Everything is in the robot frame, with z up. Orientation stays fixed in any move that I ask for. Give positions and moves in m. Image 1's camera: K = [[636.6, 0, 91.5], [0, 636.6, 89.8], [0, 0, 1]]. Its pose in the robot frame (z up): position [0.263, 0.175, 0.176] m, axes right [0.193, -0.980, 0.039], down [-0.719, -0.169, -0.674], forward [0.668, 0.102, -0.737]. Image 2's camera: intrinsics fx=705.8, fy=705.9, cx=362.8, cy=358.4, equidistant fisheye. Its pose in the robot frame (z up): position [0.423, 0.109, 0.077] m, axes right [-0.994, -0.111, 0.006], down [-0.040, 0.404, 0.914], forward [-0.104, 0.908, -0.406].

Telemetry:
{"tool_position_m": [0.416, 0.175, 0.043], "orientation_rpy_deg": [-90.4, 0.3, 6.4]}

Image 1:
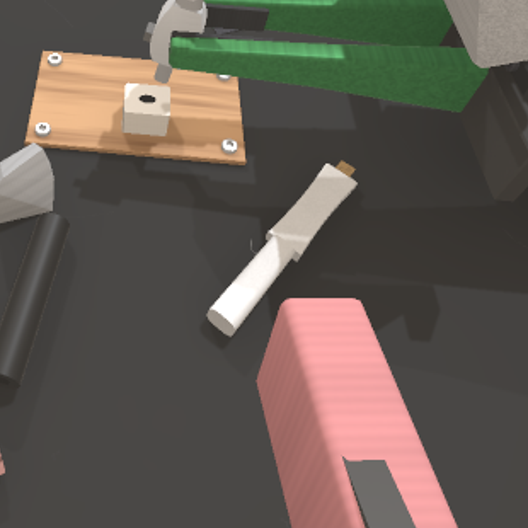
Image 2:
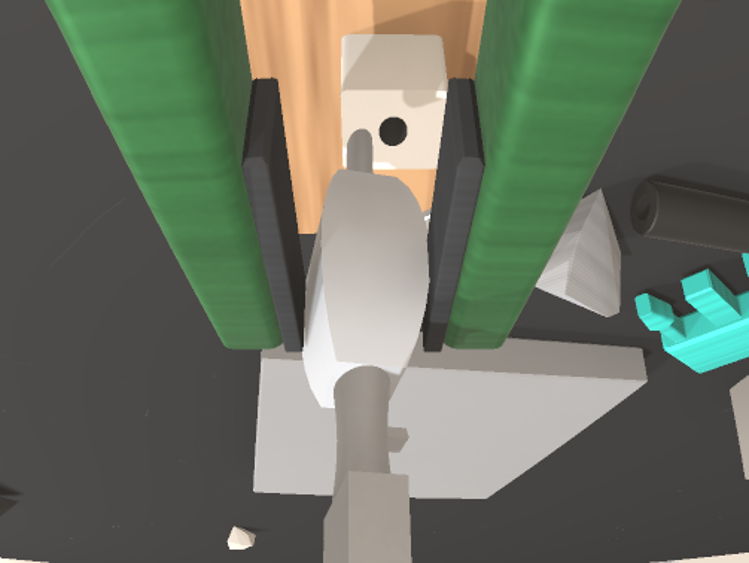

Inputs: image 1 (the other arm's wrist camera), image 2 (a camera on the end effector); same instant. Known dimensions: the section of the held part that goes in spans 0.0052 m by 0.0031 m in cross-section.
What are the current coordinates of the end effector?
[0.416, 0.175, 0.043]
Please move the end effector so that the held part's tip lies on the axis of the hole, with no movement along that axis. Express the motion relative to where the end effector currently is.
[-0.005, 0.003, 0.000]
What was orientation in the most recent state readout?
[-90.4, 0.3, 6.4]
